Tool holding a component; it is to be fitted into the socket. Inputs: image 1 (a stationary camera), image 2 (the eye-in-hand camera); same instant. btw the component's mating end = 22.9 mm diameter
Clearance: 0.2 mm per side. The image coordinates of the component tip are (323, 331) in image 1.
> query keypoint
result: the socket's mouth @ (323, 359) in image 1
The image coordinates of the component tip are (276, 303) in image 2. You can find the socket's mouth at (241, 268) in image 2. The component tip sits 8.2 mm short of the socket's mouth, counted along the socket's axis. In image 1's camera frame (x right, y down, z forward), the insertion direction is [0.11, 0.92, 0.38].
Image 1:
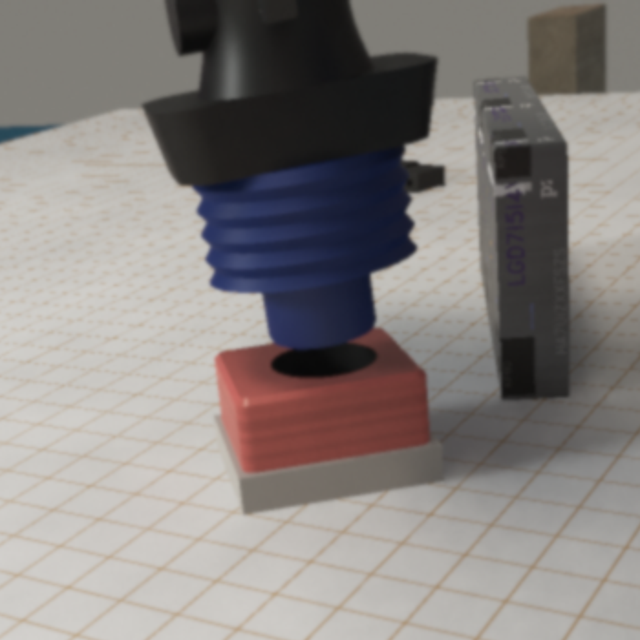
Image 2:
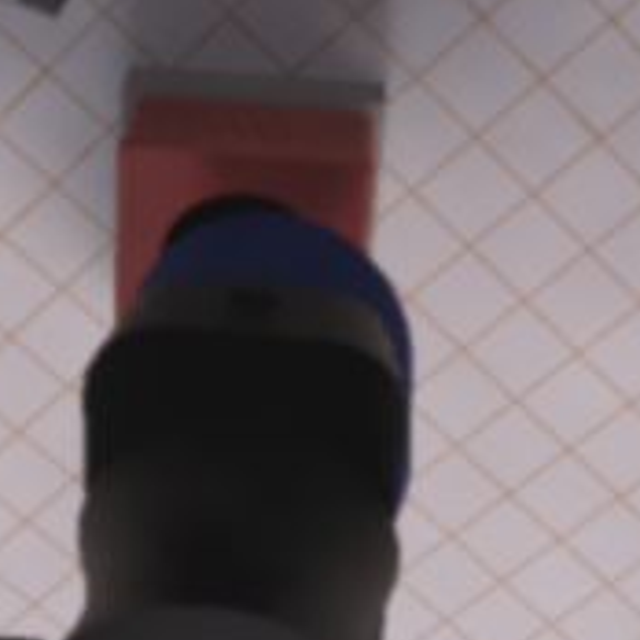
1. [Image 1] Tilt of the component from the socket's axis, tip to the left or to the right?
Right

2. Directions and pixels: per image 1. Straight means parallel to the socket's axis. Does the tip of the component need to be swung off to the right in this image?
No.

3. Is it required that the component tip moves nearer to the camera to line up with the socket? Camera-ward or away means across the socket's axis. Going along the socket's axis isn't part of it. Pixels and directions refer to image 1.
No

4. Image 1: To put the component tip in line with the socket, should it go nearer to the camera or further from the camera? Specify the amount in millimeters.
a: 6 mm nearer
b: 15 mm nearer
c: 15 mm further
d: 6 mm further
d
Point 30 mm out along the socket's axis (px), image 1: (311, 224)
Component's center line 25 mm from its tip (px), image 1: (305, 214)
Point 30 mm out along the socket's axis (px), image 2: (222, 378)
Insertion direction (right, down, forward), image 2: [0.07, -0.46, 0.89]
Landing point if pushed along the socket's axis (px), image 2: (279, 275)
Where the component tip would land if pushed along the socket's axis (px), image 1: (326, 367)

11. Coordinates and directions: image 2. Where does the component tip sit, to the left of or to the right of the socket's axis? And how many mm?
6 mm right

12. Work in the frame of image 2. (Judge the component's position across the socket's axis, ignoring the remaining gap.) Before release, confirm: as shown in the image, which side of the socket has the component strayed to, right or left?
Right
